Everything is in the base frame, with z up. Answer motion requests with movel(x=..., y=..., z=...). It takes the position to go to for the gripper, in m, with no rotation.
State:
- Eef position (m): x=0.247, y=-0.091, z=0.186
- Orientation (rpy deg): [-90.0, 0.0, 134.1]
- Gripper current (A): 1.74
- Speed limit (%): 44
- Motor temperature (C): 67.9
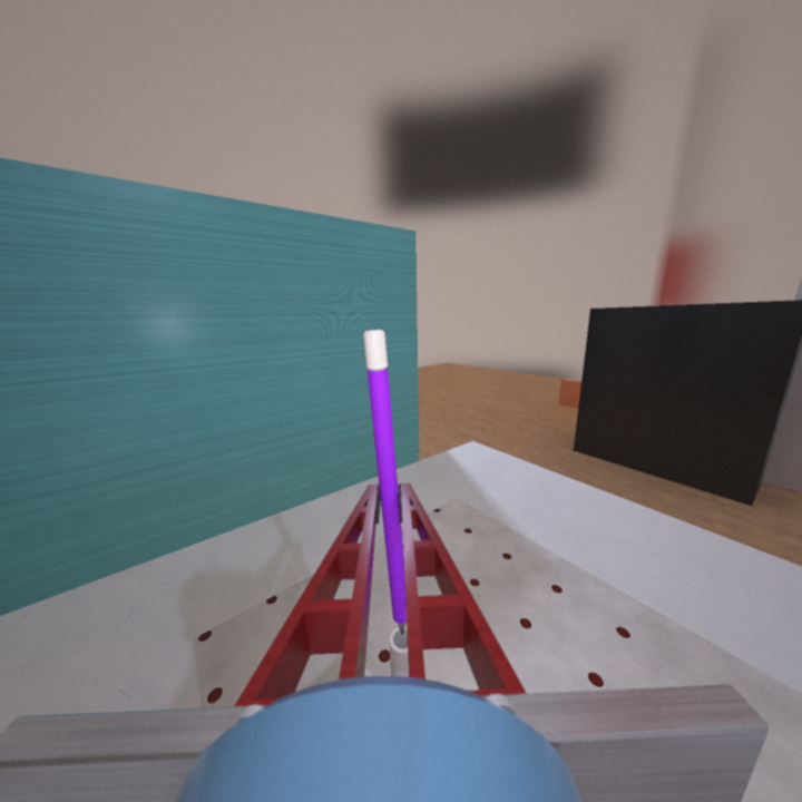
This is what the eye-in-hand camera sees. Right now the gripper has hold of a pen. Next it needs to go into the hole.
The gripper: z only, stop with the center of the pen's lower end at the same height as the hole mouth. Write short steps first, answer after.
Now at x=0.247, y=-0.091, z=0.186
Move by x=0.000, y=0.000, z=-0.003
x: 0.247 + 0.000 = 0.247
y: -0.091 + 0.000 = -0.091
z: 0.186 - 0.003 = 0.183
=> movel(x=0.247, y=-0.091, z=0.183)
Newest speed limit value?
44%
